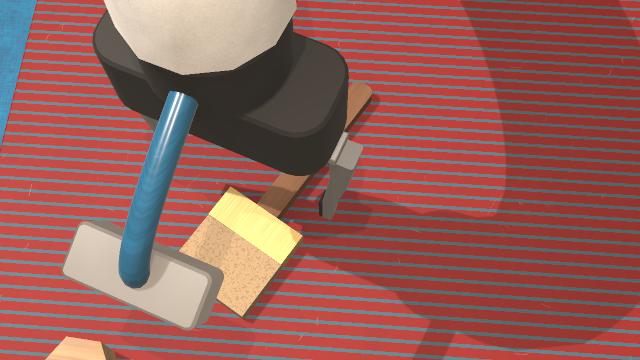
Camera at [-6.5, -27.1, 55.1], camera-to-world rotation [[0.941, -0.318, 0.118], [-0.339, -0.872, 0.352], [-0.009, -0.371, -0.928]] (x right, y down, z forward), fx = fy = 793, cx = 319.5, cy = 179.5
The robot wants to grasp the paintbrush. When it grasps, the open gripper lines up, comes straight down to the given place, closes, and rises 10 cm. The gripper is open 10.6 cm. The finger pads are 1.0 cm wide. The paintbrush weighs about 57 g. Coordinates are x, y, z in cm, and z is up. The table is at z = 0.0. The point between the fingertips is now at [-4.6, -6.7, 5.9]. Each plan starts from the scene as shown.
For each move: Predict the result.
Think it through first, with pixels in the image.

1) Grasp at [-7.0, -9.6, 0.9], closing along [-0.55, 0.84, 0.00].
Open fingertips: [180, 208] and [295, 294]
Their height above the table: 0.9 cm
Way in: clear.
The fingers overlap it by 0.3 cm from their tips.
Width at the pads: 6.4 cm
Once gripped, the pads press on it head-on.
Weight: about 57 g
Center of mass: [266, 213], 3.5 cm horizontally from the middle of where it's gripped
The pads can hold that.
Answer: It's held firmly, and lifts cleanly.

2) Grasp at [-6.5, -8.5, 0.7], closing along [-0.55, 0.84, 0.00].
Open fingertips: [183, 194] and [297, 278]
Their height above the table: 0.7 cm
Way in: clear.
The fingers overlap it by 0.6 cm from their tips.
Width at the pads: 6.4 cm
Once gripped, the pads press on it head-on.
Weight: about 57 g
Center of mass: [266, 213], 2.5 cm horizontally from the middle of where it's gripped
The pads can hold that.
Answer: It's held firmly, and lifts cleanly.

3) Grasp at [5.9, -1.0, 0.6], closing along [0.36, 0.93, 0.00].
Open fingertips: [362, 158] and [362, 36]
Their height above the table: 0.6 cm
Way in: clear.
The fingers overlap it by 0.6 cm from their tips.
They meet a corner or a slope.
That's too steep for friction to hold.
Answer: It slips out as the fingers close.

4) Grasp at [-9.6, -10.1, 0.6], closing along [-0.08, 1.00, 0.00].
Open fingertips: [178, 206] and [232, 338]
Their height above the table: 0.6 cm
Way in: clear.
The fingers overlap it by 0.6 cm from their tips.
They meet a corner or a slope.
That's too steep for friction to hold.
Answer: It slips out as the fingers close.

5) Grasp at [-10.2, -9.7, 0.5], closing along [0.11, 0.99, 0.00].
Open fingertips: [182, 200] and [207, 340]
Their height above the table: 0.5 cm
Way in: clear.
The fingers overlap it by 0.7 cm from their tips.
They meet a corner or a slope.
That's too steep for friction to hold.
Answer: It slips out as the fingers close.

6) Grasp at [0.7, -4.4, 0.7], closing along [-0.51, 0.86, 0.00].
Open fingertips: [260, 114] and [369, 196]
Their height above the table: 0.7 cm
Way in: clear.
The fingers overlap it by 0.5 cm from their tips.
Width at the pads: 1.8 cm
Once gripped, the pads press on it head-on.
Weight: about 57 g
Center of mass: [266, 213], 5.8 cm horizontally from the middle of where it's gripped
The pads can hold that.
Answer: It's held firmly, and lifts cleanly.
